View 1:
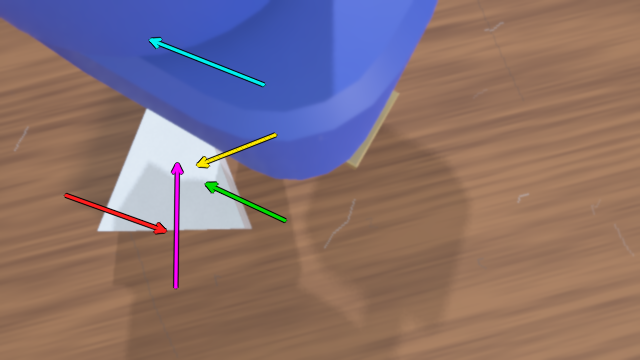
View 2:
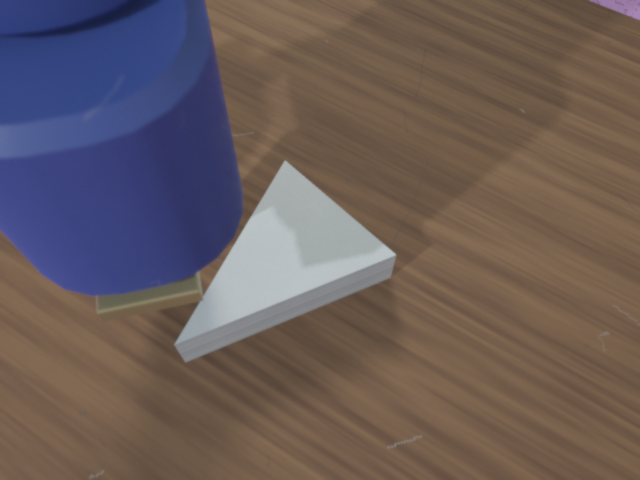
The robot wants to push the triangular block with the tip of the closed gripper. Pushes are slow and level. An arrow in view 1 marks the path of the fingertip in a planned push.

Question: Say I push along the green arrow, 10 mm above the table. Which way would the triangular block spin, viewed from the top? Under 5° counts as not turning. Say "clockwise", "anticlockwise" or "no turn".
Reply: clockwise
